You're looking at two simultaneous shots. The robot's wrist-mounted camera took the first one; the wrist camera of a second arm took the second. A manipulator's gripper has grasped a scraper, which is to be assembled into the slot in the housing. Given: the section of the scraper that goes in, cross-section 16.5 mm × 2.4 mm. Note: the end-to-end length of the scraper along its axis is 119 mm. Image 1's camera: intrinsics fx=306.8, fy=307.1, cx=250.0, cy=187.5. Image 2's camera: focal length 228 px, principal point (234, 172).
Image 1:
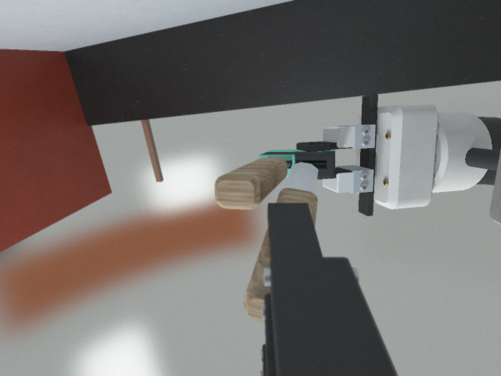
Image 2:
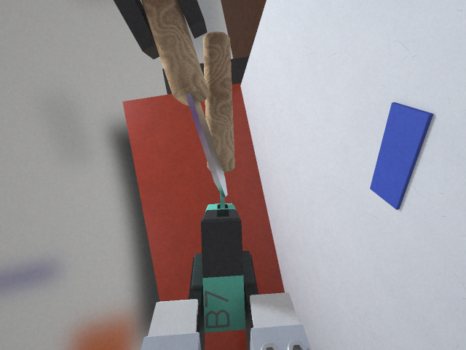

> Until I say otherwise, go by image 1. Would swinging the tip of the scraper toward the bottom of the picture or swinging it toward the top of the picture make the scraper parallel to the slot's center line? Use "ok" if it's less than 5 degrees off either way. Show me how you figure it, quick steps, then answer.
Tip at (305, 163)
30 mm back along its center line: (301, 185)
If it were straight, that would be at (300, 170)
The difference has a component of 14.7 px toward the bottom of the picture
At about 1.76 px/mm, that's 14.7 / 1.76 = 8.4 mm
Its tail end leans asin(8.4 / 30) = 16° that way, so its tip points toward the top of the picture
Answer: Down
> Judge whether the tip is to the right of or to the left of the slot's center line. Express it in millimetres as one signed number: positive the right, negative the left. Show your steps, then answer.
Tip at (305, 163), slot at (311, 164)
Gap along the axis ≈ 7.1 mm
Pushed straight in, it lands at (306, 162)
Its miss has a component of 4.5 px to the left
Scale that way ≈ 1.52 px/mm
Offset = 4.5 / 1.52 = 3.0 mm
Answer: -3.0
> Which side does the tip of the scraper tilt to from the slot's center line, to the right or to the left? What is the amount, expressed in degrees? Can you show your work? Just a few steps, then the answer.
Tip at (305, 163)
30 mm back along its center line: (301, 185)
If it were straight, that would be at (300, 170)
The difference has a component of 1.3 px to the right
At about 1.8 px/mm, that's 1.3 / 1.8 = 0.7 mm
Its tail end leans asin(0.7 / 30) = 1° that way, so its tip points to the left
Answer: Left, 1 degree
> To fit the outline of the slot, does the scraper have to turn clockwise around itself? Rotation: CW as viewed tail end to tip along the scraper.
No
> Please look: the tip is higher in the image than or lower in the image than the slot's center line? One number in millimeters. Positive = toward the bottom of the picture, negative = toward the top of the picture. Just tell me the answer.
-1.2
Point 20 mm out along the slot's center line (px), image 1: (308, 168)
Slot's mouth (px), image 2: (223, 212)
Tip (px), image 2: (225, 196)
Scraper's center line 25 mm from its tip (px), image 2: (208, 144)
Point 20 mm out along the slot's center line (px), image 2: (221, 167)
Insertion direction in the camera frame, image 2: [0.04, 1.00, -0.02]
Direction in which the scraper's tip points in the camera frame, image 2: [0.31, 0.95, 0.01]
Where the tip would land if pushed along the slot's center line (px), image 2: (226, 211)
